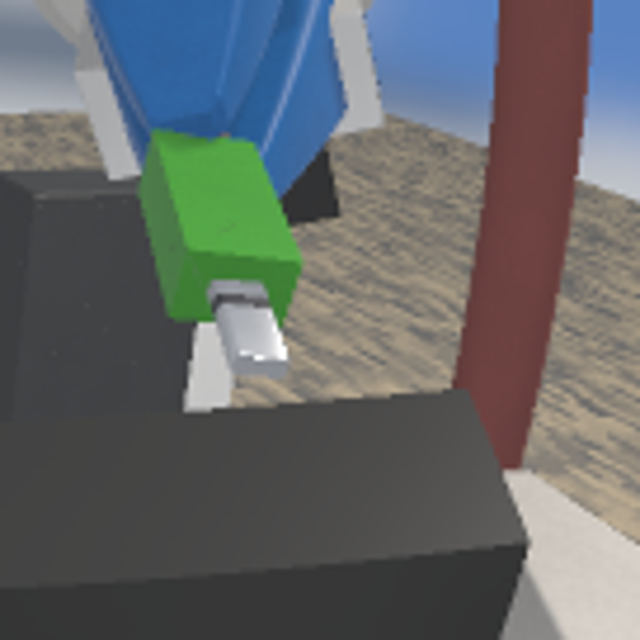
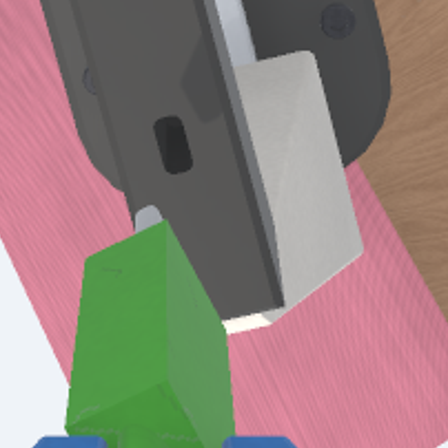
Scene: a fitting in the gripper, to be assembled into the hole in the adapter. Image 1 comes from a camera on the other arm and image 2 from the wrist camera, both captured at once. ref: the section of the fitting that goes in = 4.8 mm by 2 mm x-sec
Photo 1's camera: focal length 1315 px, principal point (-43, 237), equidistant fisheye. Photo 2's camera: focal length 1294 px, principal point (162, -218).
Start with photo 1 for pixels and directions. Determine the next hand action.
Twist the fitting 12 degrees clockwise, as seen from its tail end. Move the fitting 4 mm to the left and 1 mm away from the viewer. Then slide it straight in.
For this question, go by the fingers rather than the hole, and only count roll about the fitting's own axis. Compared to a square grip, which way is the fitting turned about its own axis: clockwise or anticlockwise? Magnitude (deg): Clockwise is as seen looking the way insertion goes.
27 degrees anticlockwise
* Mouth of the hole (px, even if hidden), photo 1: (220, 457)
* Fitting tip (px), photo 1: (260, 367)
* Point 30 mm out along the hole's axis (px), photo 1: (171, 228)
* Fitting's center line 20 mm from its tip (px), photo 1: (215, 227)
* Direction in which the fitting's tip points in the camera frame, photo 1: [0.01, 0.53, -0.85]
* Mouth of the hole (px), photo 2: (173, 145)
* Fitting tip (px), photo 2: (156, 231)
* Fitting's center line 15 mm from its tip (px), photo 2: (155, 328)
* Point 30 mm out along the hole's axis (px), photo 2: (166, 340)
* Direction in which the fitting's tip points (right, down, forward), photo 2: [0.00, -0.12, 0.99]
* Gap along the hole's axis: 7 mm
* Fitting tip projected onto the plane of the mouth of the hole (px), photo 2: (158, 192)
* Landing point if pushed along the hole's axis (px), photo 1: (276, 429)
